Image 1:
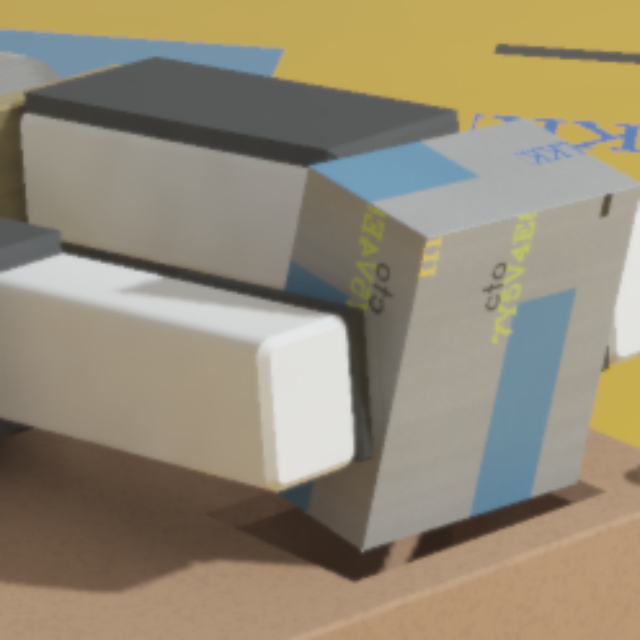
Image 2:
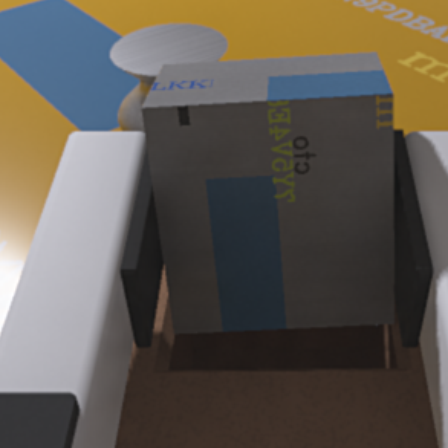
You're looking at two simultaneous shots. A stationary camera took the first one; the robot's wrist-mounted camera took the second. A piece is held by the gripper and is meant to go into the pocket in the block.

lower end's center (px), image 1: (414, 478)
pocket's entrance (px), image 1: (408, 502)
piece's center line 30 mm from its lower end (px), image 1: (462, 249)
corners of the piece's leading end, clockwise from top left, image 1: (247, 474), (462, 411), (576, 483), (362, 551)
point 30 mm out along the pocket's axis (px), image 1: (419, 261)
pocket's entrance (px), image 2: (282, 310)
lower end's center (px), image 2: (283, 292)
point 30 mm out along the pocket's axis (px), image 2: (278, 171)
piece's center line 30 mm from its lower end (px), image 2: (272, 134)
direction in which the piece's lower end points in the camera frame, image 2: [0.06, 0.93, 0.37]
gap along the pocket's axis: 3.4 mm
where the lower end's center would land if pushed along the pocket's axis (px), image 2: (284, 306)
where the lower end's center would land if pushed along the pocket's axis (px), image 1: (413, 505)
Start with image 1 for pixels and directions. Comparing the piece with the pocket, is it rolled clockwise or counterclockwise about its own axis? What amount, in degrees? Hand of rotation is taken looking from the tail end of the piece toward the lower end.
counterclockwise, 1°
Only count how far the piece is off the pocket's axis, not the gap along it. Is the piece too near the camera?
Yes
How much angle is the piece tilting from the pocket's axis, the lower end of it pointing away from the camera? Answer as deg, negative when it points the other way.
5
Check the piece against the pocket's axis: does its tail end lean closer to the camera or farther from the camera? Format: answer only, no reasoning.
closer
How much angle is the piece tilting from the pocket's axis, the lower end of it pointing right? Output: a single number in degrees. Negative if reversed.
-8
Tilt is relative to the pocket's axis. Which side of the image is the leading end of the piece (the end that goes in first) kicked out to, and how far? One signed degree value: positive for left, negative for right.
8°
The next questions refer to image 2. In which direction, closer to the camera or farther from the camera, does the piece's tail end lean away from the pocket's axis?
farther
